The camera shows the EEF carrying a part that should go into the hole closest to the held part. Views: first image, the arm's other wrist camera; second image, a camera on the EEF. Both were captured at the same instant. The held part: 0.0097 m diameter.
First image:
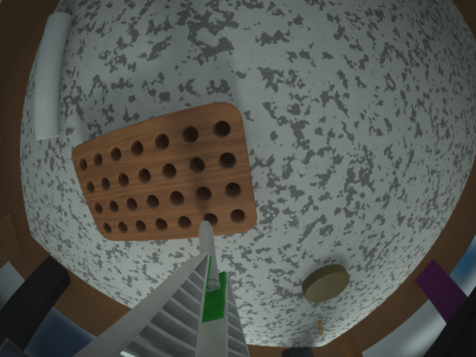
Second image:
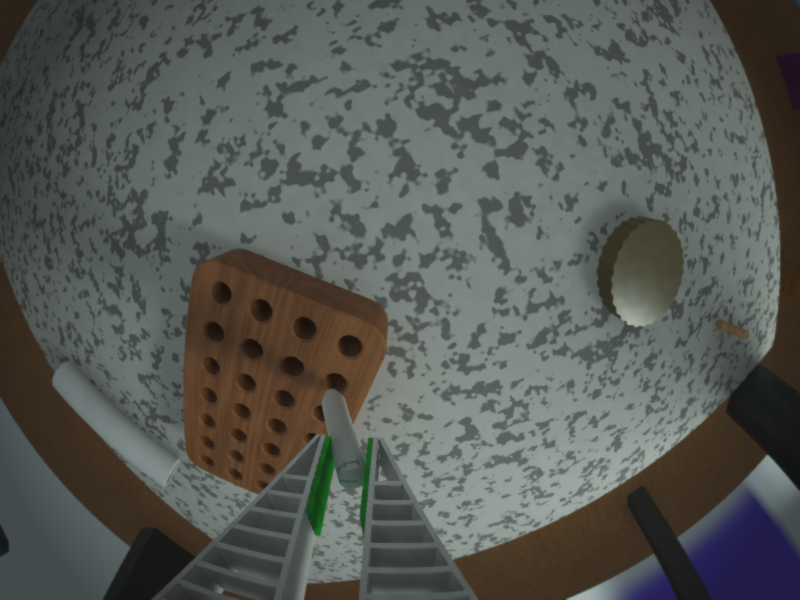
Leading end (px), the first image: (205, 223)
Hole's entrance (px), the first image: (210, 219)
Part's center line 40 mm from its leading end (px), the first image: (209, 275)
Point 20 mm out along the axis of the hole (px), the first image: (205, 236)
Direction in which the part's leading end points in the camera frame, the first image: [-0.17, -0.55, 0.82]
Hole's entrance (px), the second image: (334, 384)
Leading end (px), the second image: (331, 394)
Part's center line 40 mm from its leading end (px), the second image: (349, 461)
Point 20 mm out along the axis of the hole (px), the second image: (326, 413)
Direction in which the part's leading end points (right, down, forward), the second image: [-0.32, -0.30, 0.90]
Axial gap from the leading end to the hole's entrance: 4.2 mm
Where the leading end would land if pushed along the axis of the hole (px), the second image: (333, 388)
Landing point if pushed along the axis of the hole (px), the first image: (206, 220)

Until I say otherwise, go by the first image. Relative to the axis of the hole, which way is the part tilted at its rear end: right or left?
Right

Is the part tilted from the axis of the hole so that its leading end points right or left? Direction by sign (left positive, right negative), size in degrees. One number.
+14

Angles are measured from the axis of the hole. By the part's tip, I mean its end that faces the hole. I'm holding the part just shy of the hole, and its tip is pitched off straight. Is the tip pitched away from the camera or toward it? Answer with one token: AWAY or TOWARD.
TOWARD

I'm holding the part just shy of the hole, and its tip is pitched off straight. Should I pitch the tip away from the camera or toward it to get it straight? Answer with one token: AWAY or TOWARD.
AWAY

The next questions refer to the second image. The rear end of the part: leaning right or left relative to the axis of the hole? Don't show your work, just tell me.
Right
